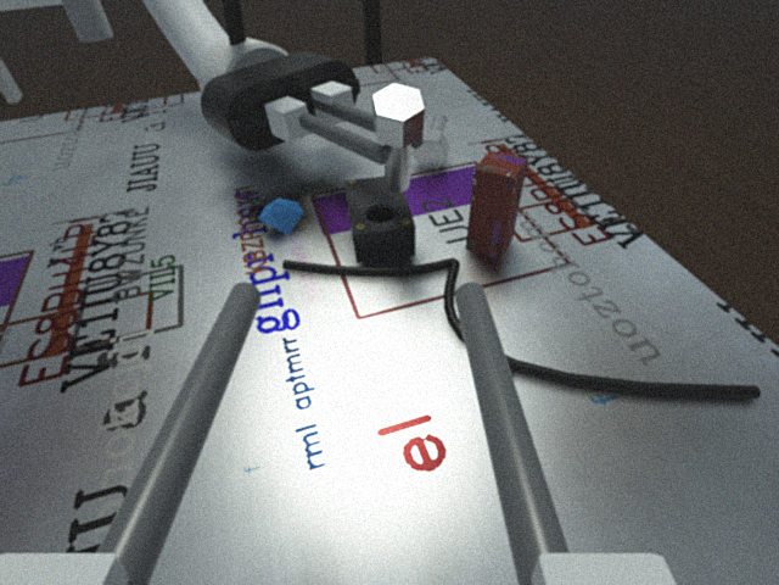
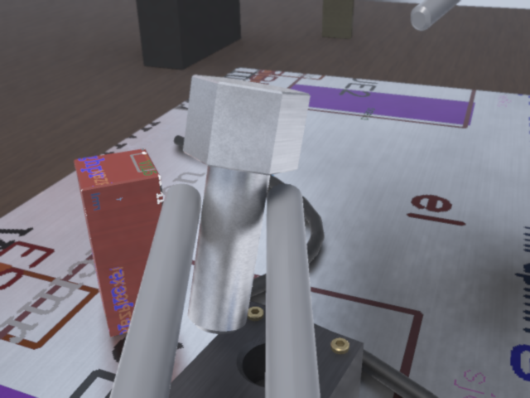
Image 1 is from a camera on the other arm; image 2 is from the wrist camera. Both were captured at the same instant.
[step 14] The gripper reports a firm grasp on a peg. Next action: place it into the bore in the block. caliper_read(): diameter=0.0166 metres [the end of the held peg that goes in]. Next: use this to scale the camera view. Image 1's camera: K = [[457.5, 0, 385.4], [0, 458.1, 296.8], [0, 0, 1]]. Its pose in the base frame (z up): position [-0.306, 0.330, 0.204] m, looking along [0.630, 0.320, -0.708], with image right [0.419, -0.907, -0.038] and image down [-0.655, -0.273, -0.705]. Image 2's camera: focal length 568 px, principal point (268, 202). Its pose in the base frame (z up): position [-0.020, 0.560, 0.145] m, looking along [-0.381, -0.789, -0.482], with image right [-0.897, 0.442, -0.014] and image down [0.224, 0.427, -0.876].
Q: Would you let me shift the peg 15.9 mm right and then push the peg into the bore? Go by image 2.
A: Not yet. Swing the peg's top 11 degrees left and 14 degrees toward the camera, pivoting on its bottom. Then make that move, and push it straight in.
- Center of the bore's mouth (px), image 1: (380, 213)
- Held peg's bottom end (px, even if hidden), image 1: (397, 185)
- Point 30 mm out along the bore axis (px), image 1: (378, 173)
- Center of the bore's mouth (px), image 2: (273, 360)
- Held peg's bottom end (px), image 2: (216, 323)
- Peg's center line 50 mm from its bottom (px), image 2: (242, 148)
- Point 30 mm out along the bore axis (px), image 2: (272, 277)
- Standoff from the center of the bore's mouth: 14.9 mm
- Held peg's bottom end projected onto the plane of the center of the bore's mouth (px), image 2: (219, 362)
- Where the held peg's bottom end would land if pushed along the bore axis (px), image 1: (397, 203)

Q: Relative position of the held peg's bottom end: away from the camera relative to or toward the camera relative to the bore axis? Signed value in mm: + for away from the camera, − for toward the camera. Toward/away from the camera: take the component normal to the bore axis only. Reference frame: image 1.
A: 10.4
